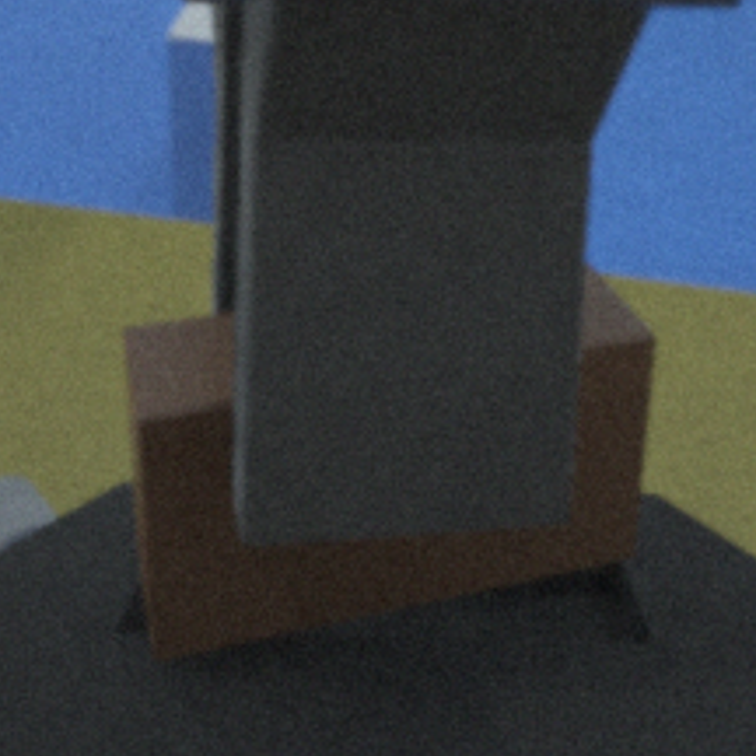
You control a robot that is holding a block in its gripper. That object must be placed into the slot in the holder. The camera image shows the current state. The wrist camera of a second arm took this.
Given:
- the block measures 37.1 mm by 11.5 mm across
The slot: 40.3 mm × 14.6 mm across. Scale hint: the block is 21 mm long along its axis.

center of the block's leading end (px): (386, 557)
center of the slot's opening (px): (386, 592)
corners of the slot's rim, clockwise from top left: (154, 548), (619, 558), (654, 643), (114, 632)
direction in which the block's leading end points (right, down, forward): [-0.02, 0.94, 0.34]
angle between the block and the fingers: 17°
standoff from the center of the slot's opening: 4 mm
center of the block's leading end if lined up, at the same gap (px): (387, 544)
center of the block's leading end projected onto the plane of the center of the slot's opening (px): (385, 607)
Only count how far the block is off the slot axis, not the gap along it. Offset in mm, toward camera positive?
2 mm
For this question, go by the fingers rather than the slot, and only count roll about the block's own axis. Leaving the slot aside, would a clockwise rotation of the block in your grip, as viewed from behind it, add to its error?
No
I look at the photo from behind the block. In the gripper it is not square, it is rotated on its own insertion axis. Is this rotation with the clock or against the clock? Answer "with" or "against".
against
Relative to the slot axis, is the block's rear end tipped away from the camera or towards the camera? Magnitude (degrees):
towards, 17°
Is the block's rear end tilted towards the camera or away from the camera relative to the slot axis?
towards
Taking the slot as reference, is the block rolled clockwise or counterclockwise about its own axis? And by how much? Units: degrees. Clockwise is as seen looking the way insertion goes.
counterclockwise, 17°
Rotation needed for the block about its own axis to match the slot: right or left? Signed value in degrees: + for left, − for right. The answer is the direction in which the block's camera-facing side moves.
17
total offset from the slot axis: 2 mm
